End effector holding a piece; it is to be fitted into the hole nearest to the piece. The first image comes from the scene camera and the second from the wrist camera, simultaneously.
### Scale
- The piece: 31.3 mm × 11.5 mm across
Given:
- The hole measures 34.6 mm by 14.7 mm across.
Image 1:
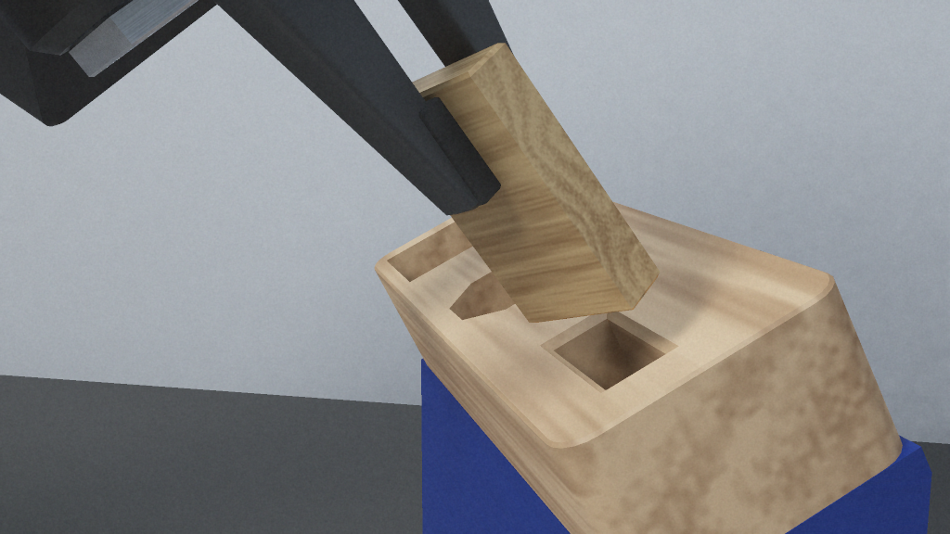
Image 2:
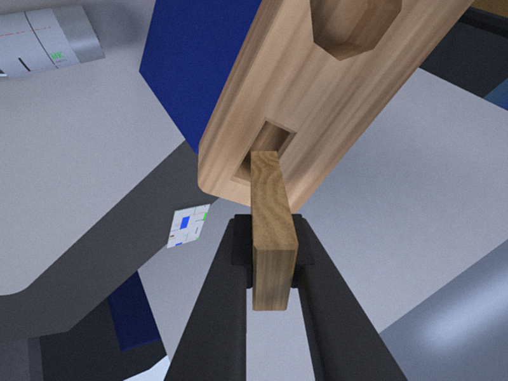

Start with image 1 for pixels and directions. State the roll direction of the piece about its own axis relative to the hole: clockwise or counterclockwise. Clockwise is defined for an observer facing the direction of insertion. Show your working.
Across its tip, its midline runs from [582, 316] to [605, 286]
Matched to the hole, that would run from [576, 315] to [612, 286]
So it's rolled about 28° counterclockwise
Final answer: counterclockwise

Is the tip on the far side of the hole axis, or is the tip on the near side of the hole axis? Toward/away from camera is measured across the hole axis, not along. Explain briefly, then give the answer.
Image 1: tip at [594, 301], hole at [604, 345]
Image 2: tip at [262, 179], hole at [261, 157]
Let g be the gap along the axis, d the offset away from image 1's camera, and s the offset to the right in image 1
s ≈ 2.2 mm
In image 1 it looks 9.3 mm out along the axis: 0.92 g + 0.39 d = 9.3
In image 2 it looks -3.4 mm across the axis (right is positive): 0.88 d + 0.48 s = -3.4
Solving: g = 12.3 mm, d = -5.1 mm
Final answer: near side

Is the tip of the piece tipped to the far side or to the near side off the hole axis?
far side
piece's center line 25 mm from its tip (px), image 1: [528, 208]
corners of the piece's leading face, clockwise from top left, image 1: [559, 293], [657, 278], [633, 309], [536, 322]
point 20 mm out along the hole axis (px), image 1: [565, 267]
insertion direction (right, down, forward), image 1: [0.44, 0.85, 0.29]
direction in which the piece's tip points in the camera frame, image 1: [0.57, 0.76, 0.31]
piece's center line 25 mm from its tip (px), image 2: [265, 212]
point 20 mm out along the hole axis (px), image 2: [269, 179]
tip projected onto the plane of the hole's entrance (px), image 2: [257, 166]
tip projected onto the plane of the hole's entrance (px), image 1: [617, 349]

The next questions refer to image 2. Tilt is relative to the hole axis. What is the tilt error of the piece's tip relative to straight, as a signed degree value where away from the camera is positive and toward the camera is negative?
+6°

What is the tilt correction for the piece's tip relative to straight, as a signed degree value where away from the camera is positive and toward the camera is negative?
-6°
